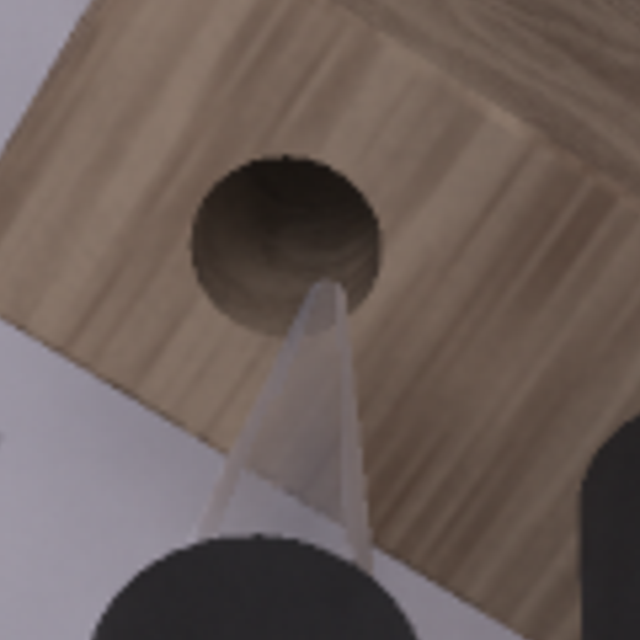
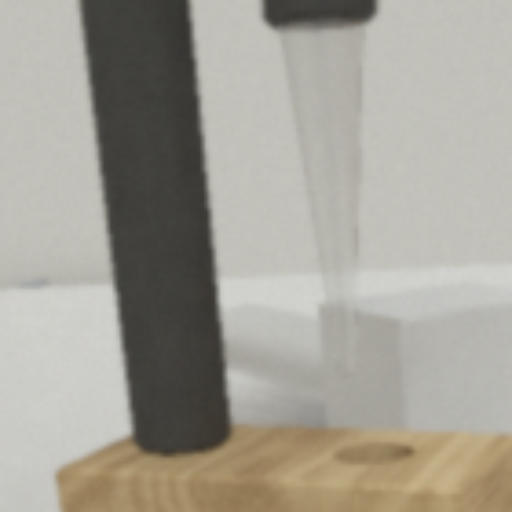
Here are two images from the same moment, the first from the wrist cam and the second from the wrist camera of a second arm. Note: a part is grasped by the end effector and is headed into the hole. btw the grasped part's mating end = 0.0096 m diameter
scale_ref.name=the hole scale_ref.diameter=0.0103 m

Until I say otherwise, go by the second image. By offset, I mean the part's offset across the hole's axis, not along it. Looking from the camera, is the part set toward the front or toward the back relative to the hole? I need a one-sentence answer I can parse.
It is set toward the front.
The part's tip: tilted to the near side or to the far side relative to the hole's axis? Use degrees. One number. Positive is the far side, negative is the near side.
-2
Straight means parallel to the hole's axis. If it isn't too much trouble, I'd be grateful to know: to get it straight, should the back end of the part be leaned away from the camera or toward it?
Toward
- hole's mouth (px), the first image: (286, 247)
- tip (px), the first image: (326, 297)
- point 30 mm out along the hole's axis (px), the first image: (233, 463)
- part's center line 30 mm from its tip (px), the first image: (278, 568)
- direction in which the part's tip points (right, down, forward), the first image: [0.00, -0.31, 0.95]
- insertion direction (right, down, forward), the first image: [0.00, -0.27, 0.96]
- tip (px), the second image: (346, 374)
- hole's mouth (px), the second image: (373, 453)
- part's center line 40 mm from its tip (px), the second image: (320, 17)
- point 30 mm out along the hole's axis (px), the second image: (358, 204)
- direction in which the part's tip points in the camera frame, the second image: [0.07, 0.95, 0.29]
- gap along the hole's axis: 10 mm
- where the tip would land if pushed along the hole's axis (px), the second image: (352, 457)
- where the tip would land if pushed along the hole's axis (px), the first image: (339, 232)
